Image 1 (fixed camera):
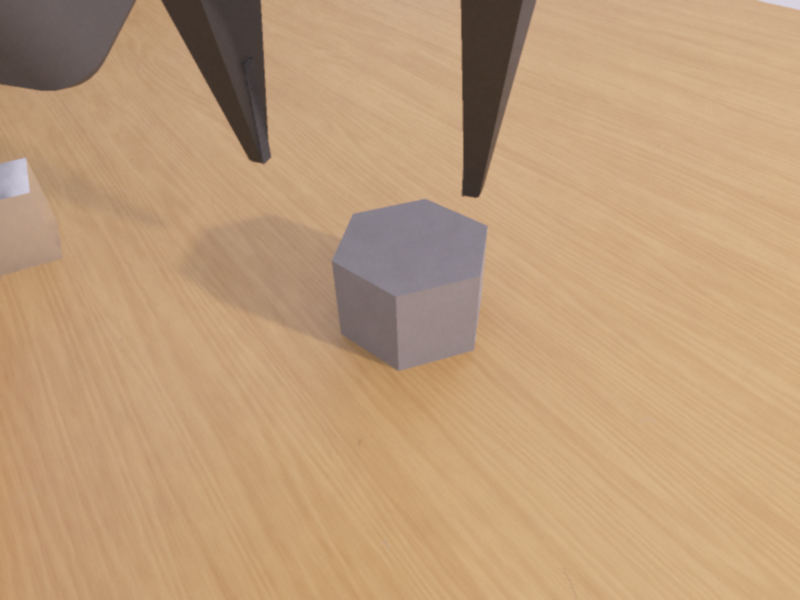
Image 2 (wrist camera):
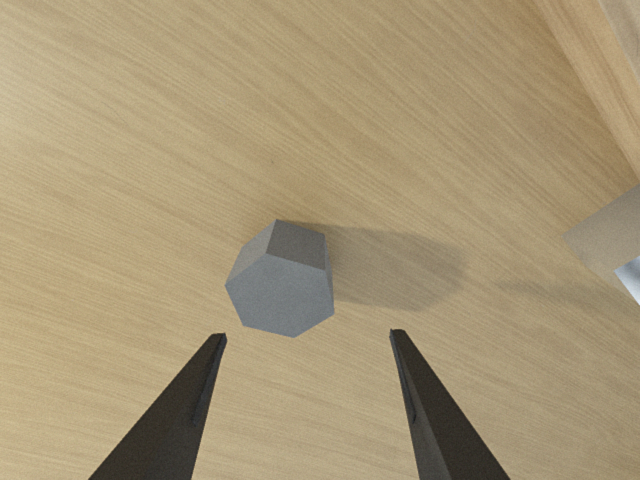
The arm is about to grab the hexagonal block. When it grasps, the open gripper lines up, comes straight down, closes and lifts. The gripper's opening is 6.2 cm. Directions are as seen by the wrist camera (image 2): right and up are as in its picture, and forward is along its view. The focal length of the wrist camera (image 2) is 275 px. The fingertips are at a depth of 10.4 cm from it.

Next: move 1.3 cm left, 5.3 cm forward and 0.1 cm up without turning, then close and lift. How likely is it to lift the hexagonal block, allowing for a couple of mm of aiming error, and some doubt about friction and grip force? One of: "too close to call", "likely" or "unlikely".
too close to call
